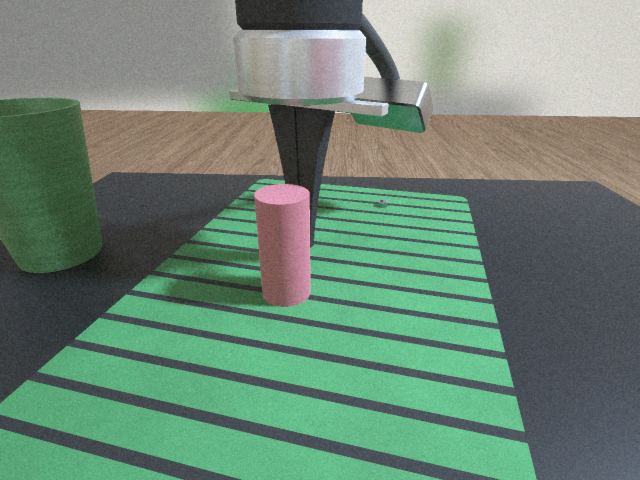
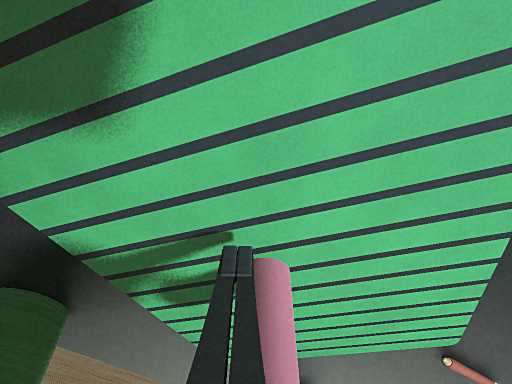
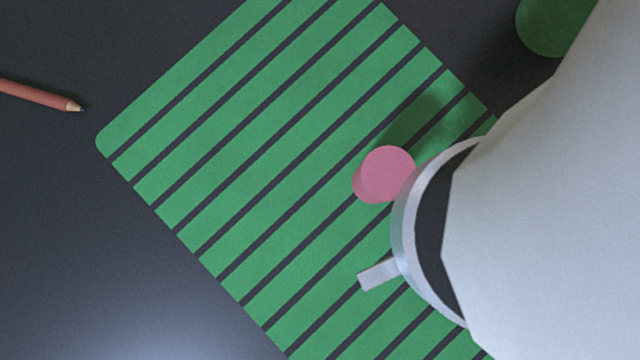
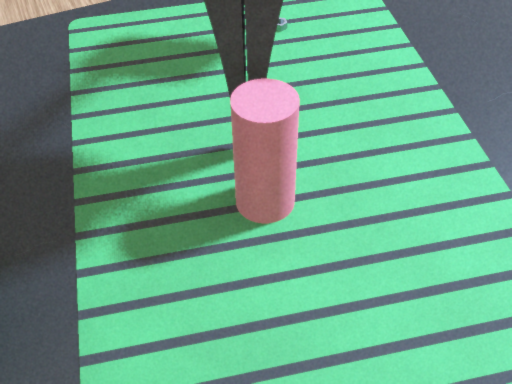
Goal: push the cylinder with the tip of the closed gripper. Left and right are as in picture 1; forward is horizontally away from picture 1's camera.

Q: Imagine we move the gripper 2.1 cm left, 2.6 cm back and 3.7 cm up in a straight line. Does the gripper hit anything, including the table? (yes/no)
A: yes
